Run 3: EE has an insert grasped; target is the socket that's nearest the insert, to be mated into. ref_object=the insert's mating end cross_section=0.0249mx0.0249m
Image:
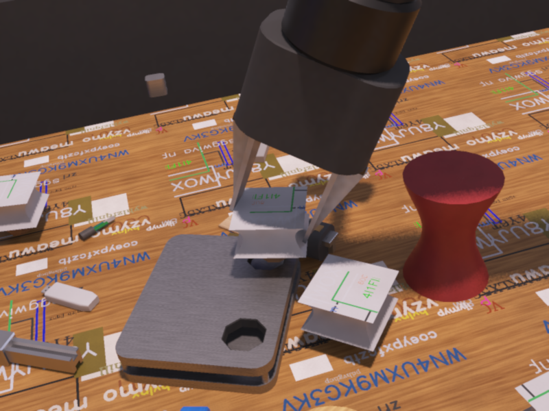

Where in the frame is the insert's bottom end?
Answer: x=275, y=253

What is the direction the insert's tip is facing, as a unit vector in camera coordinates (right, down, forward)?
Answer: [0.09, 0.81, 0.58]

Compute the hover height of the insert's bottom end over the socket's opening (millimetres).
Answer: 2.9 mm

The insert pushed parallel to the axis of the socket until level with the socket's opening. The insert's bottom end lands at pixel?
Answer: x=275, y=256
